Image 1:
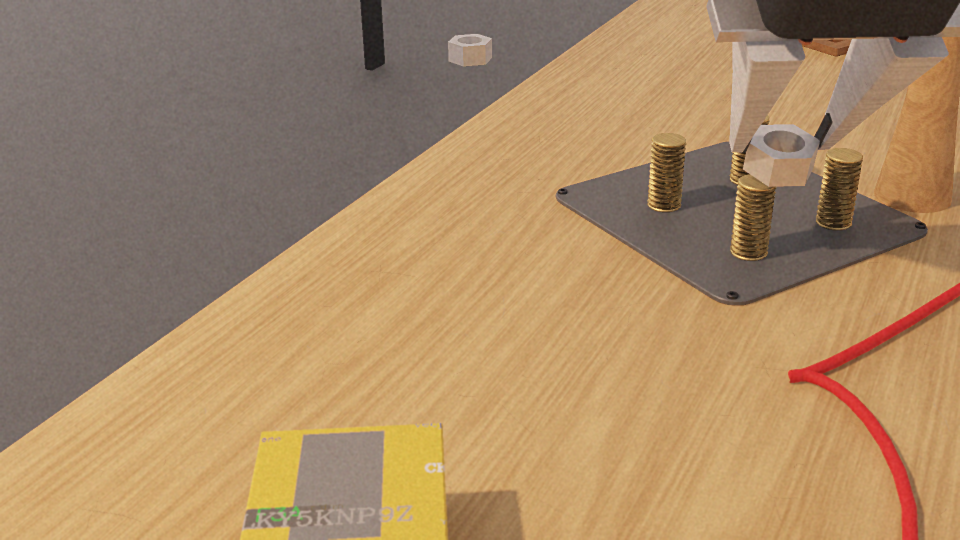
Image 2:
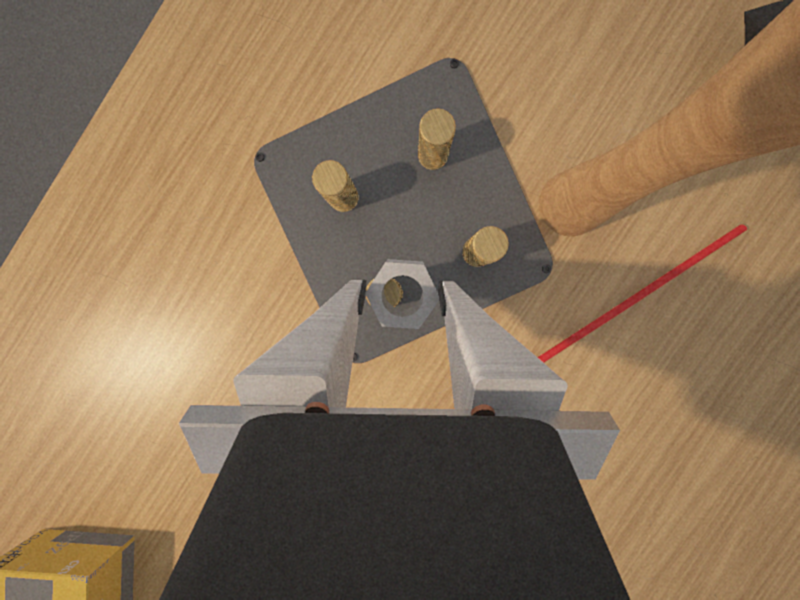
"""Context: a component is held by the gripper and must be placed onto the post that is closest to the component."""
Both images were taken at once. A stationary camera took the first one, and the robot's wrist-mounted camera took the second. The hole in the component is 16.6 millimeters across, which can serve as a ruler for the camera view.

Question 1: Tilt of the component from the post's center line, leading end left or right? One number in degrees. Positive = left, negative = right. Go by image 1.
+4
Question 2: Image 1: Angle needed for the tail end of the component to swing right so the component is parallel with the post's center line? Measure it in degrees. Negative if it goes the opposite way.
-4
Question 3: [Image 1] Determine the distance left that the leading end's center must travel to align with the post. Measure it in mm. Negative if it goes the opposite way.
+7.6
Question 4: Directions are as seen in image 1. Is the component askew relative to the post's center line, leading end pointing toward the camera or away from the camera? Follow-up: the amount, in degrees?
away, 9 degrees
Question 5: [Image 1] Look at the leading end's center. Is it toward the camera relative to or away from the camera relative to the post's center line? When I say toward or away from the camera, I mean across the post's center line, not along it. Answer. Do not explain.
away
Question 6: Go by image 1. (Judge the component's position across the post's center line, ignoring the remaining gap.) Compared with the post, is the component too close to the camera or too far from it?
Too far
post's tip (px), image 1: (757, 181)
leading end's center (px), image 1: (778, 169)
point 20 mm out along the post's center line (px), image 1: (762, 136)
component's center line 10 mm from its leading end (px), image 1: (782, 148)
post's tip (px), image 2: (383, 293)
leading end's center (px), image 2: (403, 290)
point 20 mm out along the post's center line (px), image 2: (379, 294)
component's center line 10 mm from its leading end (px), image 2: (402, 294)
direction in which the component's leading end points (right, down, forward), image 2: [0.02, -0.21, 0.98]
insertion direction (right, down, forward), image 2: [0.02, -0.04, 1.00]
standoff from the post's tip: 4.2 mm
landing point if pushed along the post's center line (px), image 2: (403, 290)
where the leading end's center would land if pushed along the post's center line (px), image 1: (776, 178)
